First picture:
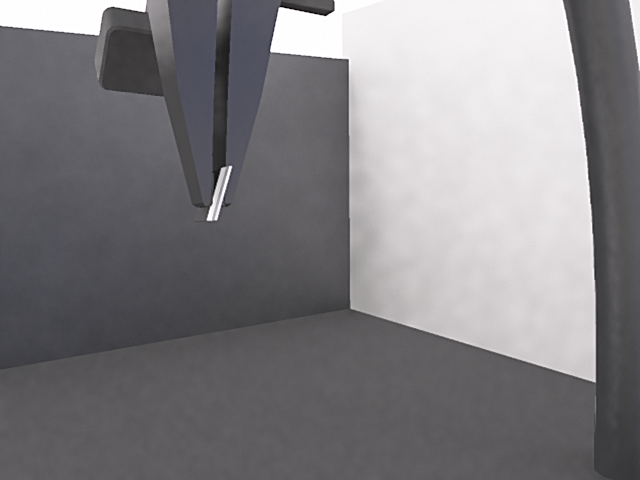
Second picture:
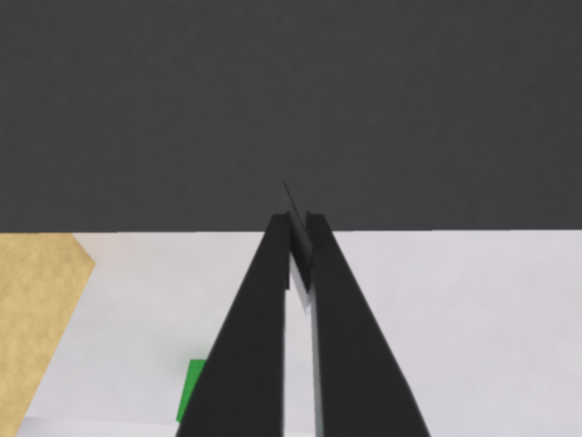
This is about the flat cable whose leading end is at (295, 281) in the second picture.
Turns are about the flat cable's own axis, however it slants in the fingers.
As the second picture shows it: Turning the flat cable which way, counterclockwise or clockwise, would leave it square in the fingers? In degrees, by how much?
Clockwise, 16 degrees

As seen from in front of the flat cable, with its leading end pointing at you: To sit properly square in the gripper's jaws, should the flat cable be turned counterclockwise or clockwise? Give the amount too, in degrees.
Counterclockwise, 16 degrees
